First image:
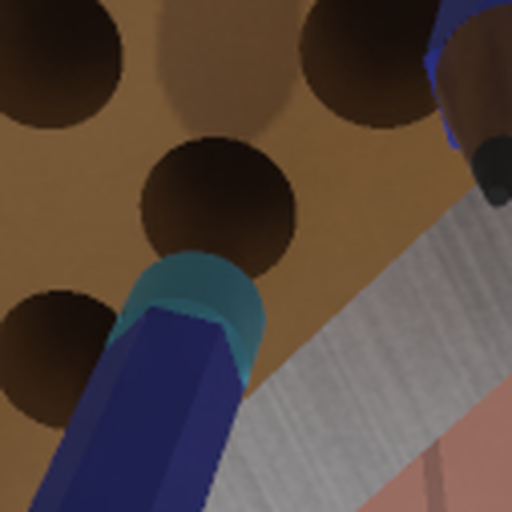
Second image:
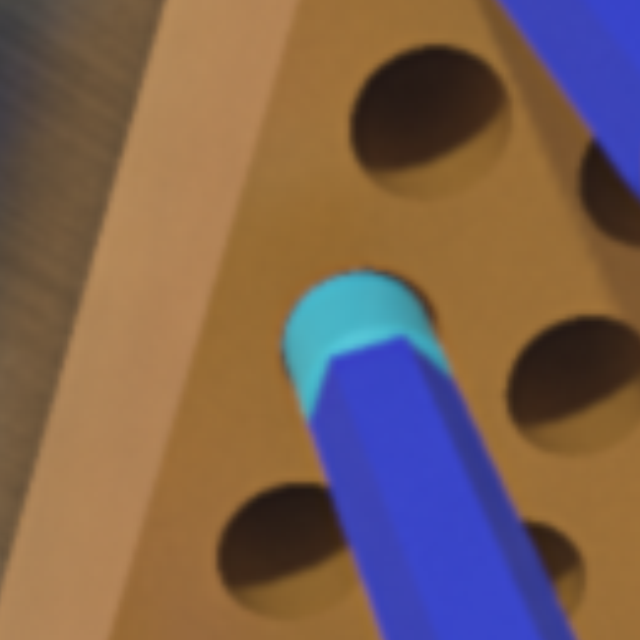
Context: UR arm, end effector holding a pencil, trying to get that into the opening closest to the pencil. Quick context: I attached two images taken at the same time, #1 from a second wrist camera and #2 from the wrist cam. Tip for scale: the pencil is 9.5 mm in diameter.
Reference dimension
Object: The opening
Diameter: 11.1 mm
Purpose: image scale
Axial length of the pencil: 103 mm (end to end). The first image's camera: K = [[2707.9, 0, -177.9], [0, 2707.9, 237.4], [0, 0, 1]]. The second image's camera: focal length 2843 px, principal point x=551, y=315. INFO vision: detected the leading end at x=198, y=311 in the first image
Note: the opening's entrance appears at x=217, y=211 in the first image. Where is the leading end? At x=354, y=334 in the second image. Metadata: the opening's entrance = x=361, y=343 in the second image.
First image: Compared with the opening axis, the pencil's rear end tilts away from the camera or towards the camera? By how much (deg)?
0.9 degrees away

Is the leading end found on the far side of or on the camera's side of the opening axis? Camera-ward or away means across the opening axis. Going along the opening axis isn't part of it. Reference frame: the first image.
far side

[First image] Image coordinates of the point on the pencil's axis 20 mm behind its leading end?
x=148, y=433

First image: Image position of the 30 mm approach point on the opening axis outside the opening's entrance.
x=141, y=374

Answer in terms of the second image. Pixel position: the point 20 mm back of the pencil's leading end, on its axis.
x=410, y=473

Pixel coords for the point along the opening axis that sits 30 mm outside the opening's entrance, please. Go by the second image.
x=454, y=560

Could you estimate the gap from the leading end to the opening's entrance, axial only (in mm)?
7.4

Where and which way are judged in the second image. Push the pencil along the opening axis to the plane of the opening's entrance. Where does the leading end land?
x=334, y=288

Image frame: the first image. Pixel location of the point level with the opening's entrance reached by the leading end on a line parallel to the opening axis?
x=214, y=273

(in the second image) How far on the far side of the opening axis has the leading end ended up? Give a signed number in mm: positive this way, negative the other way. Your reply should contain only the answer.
-4.7
